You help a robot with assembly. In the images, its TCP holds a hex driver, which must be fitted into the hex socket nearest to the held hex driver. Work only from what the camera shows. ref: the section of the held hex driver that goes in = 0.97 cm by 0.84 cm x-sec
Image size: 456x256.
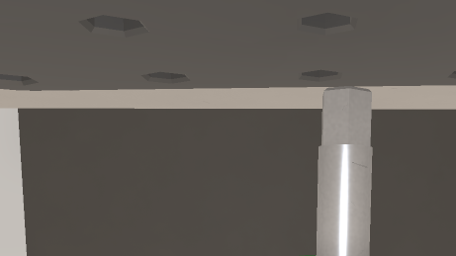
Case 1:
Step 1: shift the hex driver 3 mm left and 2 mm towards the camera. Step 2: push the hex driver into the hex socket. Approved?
No. Tilt the hex driver's back end 2° right, pivoting on its leading end. Then make that move, and guide it straight in.
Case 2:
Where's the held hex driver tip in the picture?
[346, 90]
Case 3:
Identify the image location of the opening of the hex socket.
[326, 24]
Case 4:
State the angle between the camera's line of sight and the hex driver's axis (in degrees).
78°
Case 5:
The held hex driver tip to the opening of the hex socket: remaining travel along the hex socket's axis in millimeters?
11 mm
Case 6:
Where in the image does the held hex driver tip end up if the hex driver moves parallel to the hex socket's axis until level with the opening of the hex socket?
[346, 27]
